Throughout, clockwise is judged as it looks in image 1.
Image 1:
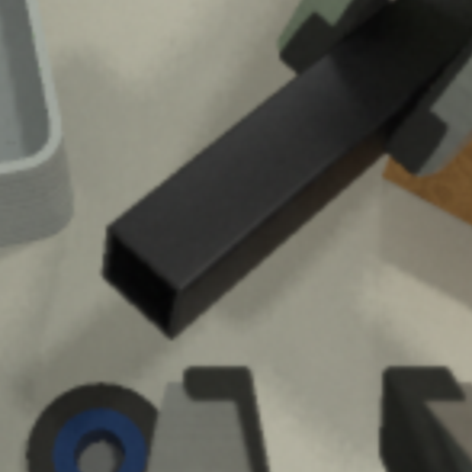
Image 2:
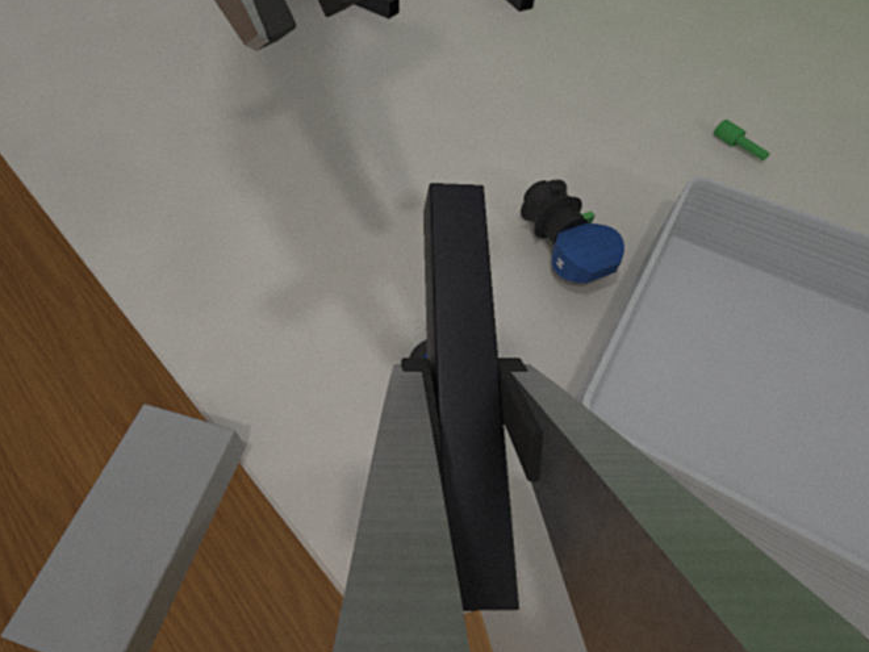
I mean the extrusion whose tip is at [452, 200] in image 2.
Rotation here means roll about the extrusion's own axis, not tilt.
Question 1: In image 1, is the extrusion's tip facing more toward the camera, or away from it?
toward
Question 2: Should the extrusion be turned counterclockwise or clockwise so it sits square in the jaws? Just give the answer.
clockwise
